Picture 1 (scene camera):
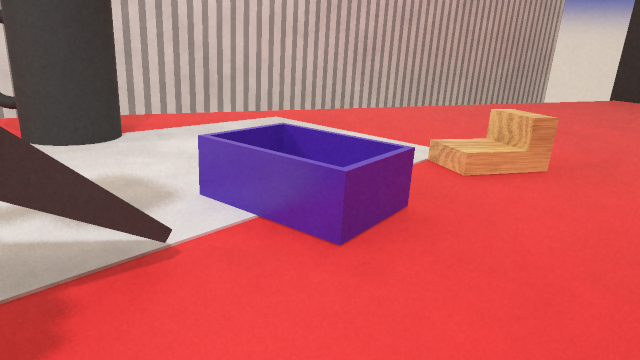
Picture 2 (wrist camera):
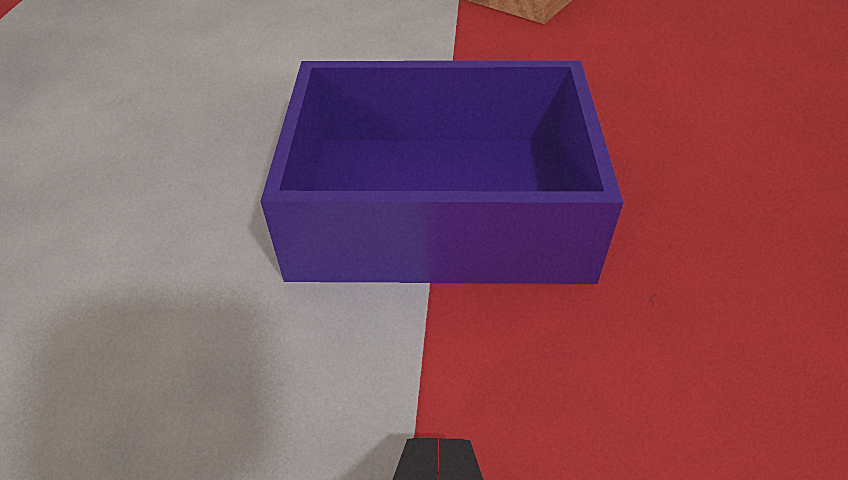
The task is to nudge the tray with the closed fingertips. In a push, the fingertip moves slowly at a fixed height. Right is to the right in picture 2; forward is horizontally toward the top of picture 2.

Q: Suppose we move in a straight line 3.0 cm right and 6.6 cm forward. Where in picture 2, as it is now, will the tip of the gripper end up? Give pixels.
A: [538, 228]

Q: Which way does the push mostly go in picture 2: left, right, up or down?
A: up

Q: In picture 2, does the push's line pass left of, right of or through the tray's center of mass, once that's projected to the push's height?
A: Right of it

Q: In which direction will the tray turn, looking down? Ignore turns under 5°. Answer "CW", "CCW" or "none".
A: CCW

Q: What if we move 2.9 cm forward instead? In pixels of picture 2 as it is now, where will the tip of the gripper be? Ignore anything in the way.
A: [436, 335]

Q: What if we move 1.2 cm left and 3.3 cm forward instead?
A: [389, 321]

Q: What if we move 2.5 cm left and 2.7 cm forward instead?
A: [337, 342]
